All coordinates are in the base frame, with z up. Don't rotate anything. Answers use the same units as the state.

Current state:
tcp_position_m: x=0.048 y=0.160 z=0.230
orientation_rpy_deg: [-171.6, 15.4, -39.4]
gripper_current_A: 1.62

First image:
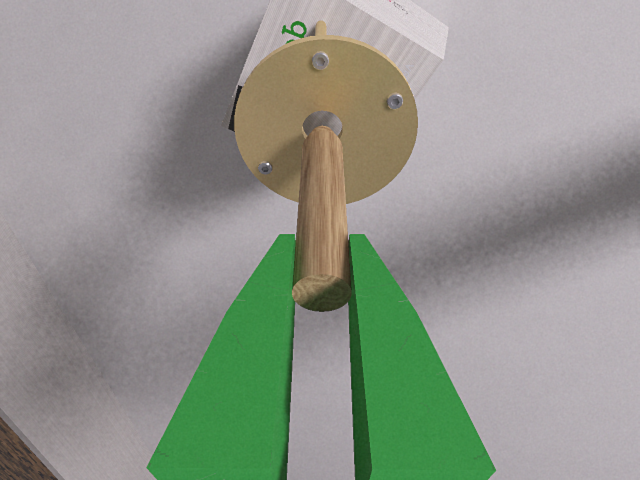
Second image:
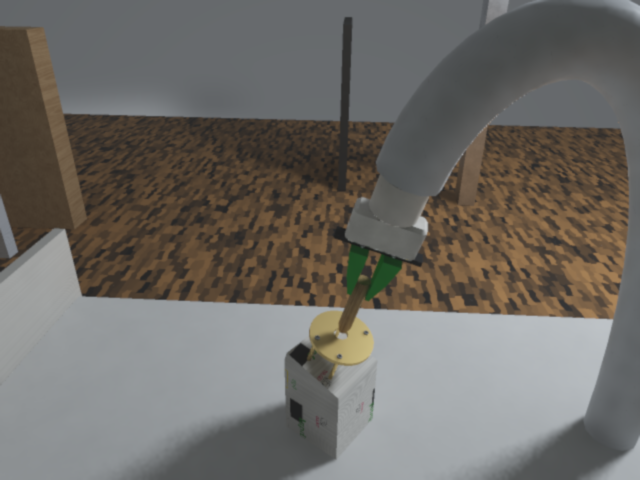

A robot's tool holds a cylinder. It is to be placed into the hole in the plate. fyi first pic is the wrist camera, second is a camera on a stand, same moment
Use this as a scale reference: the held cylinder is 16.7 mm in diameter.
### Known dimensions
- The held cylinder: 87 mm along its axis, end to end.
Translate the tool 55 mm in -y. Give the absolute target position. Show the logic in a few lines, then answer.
Now at x=0.048 y=0.160 z=0.230
Move by x=0.000 y=-0.055 z=0.000
x: 0.048 + 0.000 = 0.048
y: 0.160 - 0.055 = 0.105
z: 0.230 + 0.000 = 0.230
So: x=0.048 y=0.105 z=0.230

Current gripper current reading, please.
1.62 A
